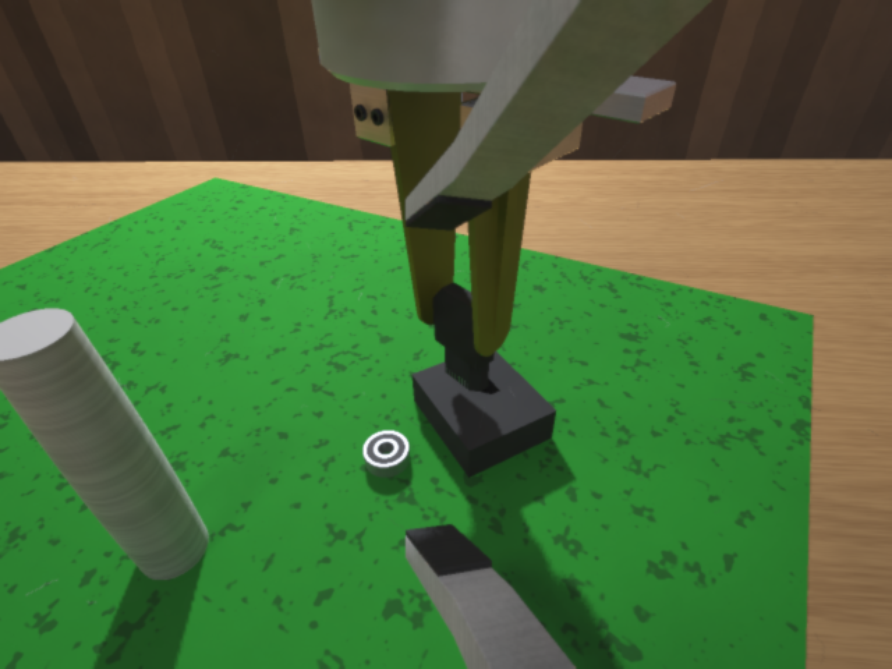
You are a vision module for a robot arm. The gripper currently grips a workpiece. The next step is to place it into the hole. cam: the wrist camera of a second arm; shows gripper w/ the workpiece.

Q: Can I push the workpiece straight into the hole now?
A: Not yet. Turn the workpiece 12° clockwise, as seen from its back end. Shift the workpiece 7.1 mm to the right and 9.1 mm further from the camera. Then slide it straight in.

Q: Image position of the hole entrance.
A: [479, 378]

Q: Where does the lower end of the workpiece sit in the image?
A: [463, 377]

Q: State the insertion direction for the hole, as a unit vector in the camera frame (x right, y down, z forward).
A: [0.04, 0.78, 0.63]

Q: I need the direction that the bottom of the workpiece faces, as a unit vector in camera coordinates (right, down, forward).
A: [0.04, 0.78, 0.63]

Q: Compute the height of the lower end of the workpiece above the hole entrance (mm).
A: 8.9 mm

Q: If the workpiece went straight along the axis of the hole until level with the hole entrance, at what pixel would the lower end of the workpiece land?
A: [463, 392]
